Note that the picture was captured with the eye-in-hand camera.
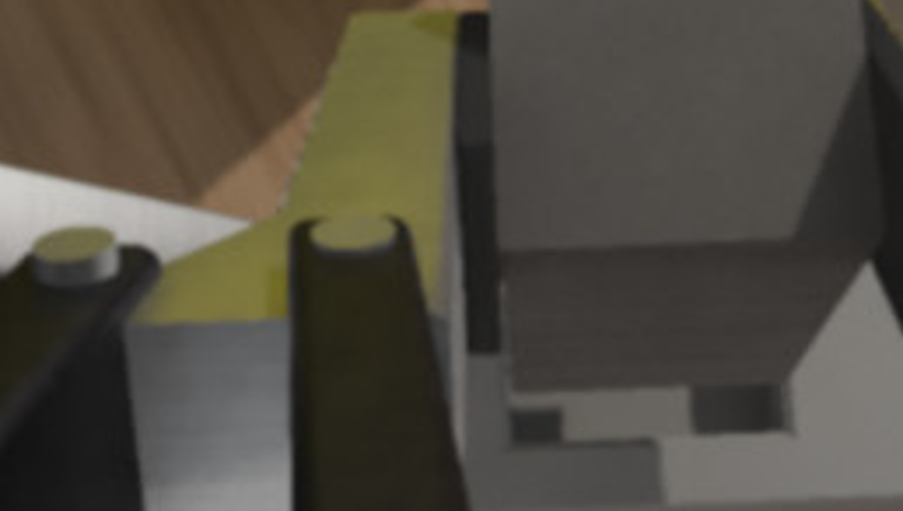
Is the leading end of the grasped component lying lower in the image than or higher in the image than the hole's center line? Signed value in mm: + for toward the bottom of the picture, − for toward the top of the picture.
-1
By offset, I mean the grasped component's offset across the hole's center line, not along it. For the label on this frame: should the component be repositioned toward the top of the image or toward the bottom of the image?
Bottom
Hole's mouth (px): (639, 301)
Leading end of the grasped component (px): (640, 255)
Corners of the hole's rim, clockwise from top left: (500, 178), (762, 167), (786, 430), (510, 441)
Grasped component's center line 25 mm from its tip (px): (653, 187)
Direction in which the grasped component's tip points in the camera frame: [0.02, 0.34, 0.94]
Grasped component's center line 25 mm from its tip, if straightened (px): (654, 184)
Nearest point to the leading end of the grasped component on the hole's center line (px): (646, 269)
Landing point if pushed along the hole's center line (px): (633, 287)
